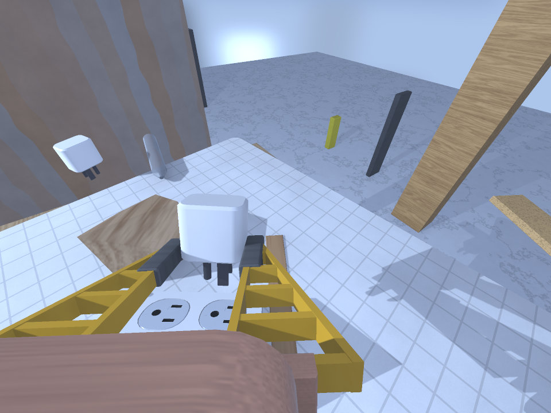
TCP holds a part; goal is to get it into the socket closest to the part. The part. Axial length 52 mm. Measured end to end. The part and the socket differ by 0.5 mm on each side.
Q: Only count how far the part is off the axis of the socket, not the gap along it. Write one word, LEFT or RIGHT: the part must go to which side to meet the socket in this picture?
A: RIGHT

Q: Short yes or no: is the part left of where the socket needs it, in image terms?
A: Yes

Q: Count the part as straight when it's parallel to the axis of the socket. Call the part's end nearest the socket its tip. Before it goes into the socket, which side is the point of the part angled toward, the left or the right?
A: It's angled toward the left.

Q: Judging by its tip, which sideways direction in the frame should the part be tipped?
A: Right

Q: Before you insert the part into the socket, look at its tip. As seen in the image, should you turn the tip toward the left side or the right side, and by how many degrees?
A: The right side, 1.5 degrees

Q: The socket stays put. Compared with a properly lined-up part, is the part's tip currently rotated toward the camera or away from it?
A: The tip is rotated 1.8° away from the camera.

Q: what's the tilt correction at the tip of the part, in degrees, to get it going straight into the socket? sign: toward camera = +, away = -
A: +1.8°

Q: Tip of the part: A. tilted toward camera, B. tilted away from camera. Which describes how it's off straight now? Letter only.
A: B

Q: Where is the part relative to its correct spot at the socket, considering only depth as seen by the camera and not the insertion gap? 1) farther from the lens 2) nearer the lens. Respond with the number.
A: 2

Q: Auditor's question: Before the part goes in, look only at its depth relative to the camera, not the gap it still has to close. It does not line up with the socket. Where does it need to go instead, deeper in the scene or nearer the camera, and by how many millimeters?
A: Deeper in the scene, 3 mm

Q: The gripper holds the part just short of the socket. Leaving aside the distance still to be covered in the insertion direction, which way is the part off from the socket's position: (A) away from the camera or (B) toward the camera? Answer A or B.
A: B
